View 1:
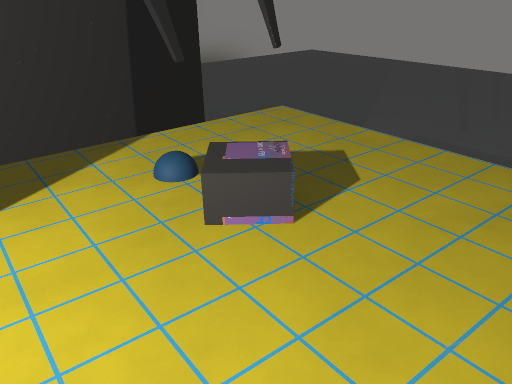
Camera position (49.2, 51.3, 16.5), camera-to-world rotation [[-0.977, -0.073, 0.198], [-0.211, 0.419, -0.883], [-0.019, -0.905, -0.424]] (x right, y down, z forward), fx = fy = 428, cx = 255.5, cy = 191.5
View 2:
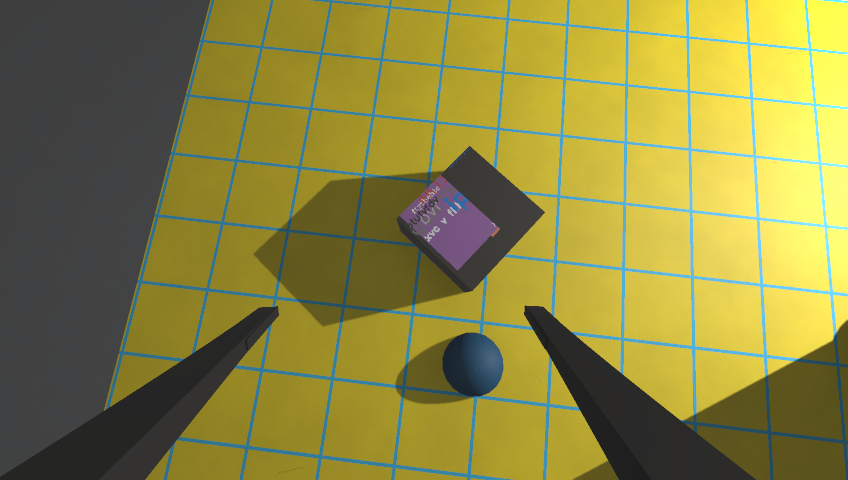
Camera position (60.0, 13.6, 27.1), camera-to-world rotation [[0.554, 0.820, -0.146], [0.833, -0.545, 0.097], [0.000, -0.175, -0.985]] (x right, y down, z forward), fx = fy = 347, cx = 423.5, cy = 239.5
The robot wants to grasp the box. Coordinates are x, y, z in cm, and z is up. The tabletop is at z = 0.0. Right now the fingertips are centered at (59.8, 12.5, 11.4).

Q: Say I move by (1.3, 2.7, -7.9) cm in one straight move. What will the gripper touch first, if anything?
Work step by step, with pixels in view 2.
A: Path of the gripper's tip: (401, 310) to (452, 301)
Height above the table: 11.4 cm to 3.6 cm
Nothing is in the way.
Answer: Nothing

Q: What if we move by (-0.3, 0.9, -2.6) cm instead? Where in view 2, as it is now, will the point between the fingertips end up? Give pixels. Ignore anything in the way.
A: (415, 294)

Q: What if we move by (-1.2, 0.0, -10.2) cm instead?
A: (401, 293)

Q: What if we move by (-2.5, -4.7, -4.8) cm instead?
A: (315, 316)

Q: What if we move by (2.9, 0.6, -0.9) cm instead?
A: (448, 356)
